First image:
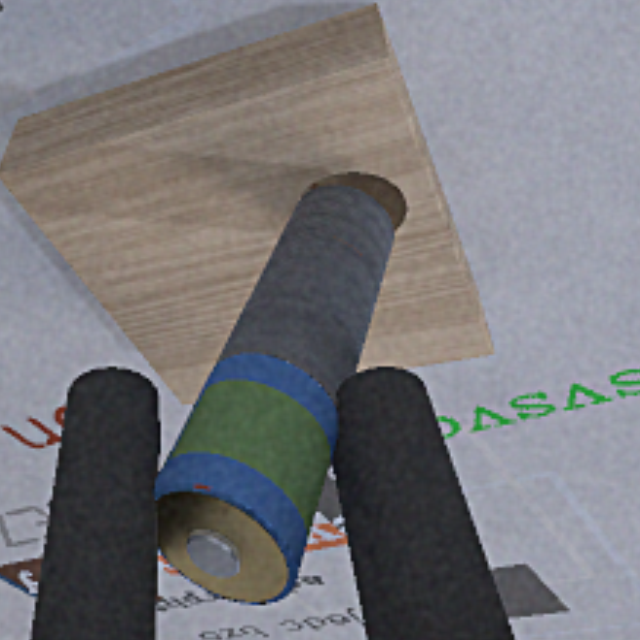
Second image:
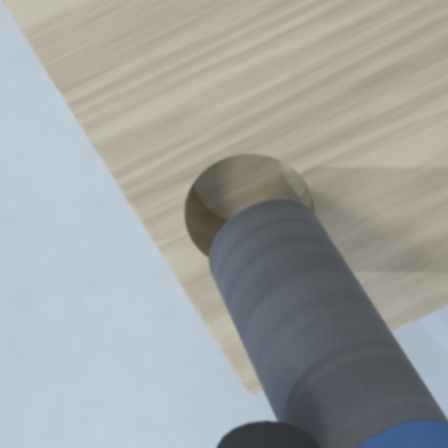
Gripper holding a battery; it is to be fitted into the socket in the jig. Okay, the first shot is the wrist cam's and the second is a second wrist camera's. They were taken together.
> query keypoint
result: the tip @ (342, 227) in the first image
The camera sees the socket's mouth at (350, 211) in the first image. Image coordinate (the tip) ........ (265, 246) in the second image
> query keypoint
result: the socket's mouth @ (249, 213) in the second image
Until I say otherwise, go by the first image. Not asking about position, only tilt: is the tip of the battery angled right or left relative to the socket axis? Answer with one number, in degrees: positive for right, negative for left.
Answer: 15
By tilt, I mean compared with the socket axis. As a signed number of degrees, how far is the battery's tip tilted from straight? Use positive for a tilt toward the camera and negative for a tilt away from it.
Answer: -15°
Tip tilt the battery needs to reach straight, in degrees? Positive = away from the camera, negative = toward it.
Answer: -15°
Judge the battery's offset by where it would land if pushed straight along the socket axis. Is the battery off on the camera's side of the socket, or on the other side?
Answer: the camera's side
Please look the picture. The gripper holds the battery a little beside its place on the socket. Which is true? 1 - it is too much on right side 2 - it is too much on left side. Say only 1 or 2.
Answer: 2
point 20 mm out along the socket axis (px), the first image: (361, 298)
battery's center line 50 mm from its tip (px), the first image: (257, 442)
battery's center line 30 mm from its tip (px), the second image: (342, 388)
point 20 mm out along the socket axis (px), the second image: (248, 278)
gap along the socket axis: 6.5 mm
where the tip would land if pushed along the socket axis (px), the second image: (265, 227)
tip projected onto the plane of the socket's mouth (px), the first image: (339, 201)
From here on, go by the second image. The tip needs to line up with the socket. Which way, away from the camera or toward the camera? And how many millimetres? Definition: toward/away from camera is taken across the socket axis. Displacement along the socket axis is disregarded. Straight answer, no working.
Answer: toward, 2.5 mm
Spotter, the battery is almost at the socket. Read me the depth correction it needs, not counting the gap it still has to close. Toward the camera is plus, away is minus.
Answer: +2.5 mm
